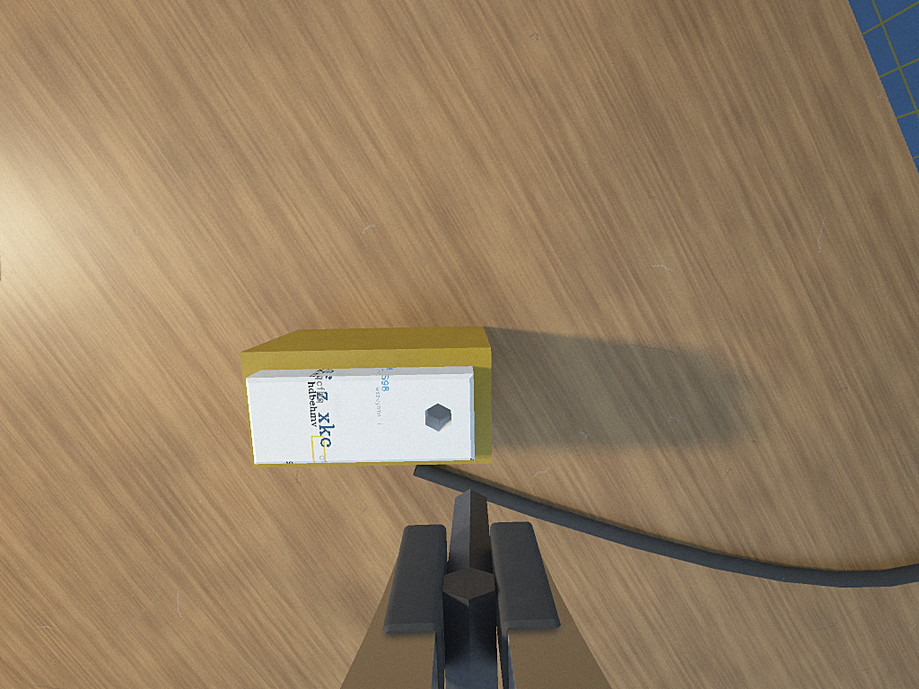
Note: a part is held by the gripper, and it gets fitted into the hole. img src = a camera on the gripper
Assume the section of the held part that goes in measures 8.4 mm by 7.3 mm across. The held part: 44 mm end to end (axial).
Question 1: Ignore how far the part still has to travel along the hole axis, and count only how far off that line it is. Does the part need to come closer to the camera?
Yes.
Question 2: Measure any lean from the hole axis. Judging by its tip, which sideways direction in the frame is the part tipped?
Right
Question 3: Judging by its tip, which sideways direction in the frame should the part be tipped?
Left
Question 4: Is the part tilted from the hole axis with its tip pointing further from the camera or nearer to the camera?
Further
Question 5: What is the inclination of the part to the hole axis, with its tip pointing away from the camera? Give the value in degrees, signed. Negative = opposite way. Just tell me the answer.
9
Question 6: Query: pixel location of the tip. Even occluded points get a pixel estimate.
(471, 505)
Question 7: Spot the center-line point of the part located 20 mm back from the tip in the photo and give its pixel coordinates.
(470, 546)
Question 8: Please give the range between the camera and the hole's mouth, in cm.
13.3 cm
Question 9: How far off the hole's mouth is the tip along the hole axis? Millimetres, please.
30 mm
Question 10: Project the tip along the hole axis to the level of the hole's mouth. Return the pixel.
(468, 452)
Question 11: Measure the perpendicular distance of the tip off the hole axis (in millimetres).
14
